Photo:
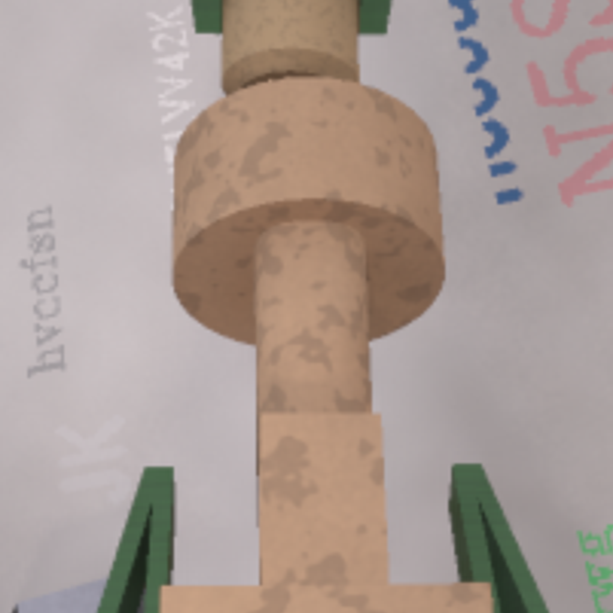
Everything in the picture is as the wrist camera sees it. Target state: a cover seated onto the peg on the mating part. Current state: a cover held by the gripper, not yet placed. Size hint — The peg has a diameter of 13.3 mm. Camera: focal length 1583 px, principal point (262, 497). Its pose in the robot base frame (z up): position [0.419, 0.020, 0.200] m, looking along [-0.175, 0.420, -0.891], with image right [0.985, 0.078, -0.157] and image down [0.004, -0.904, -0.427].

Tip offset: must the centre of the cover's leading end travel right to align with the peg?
No
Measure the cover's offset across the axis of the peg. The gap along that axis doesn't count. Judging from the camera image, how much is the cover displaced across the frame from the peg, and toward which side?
1.5 mm toward the right
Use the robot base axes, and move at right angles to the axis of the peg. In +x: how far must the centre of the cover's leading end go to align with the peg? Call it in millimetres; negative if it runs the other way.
-1.4
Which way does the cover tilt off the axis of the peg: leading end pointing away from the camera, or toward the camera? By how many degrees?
Away, 10°
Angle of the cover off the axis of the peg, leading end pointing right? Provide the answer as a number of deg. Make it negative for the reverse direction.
-1
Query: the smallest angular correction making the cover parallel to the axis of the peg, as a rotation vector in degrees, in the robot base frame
[10, 1, -3]
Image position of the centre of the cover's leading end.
(305, 163)
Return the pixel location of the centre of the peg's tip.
(290, 98)
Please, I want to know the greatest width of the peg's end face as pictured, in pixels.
106 px
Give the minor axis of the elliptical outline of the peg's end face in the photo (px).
54 px
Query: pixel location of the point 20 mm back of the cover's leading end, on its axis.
(310, 344)
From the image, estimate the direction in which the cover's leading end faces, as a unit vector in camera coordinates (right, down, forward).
[-0.01, -0.90, 0.43]
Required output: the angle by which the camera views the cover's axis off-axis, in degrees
52°
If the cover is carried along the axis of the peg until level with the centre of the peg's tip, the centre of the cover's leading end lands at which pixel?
(305, 101)
